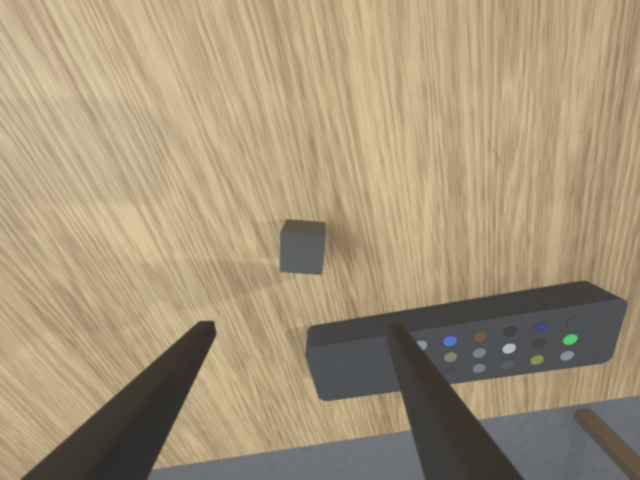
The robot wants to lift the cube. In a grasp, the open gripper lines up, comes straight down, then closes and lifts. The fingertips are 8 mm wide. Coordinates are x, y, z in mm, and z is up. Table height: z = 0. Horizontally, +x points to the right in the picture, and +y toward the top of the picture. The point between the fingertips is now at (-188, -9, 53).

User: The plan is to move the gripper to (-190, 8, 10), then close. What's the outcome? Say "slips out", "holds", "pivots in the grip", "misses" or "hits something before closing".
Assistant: holds

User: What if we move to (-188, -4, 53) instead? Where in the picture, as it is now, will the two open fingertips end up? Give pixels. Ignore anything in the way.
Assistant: (212, 315) and (388, 318)

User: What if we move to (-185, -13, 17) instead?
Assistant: (254, 283) and (375, 285)

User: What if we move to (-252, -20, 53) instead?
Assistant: (55, 348) and (216, 351)

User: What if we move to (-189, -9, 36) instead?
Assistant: (229, 299) and (374, 301)

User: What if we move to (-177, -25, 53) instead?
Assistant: (252, 361) and (412, 363)

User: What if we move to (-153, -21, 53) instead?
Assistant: (312, 354) and (476, 356)

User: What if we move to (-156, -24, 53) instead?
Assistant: (306, 359) and (468, 362)
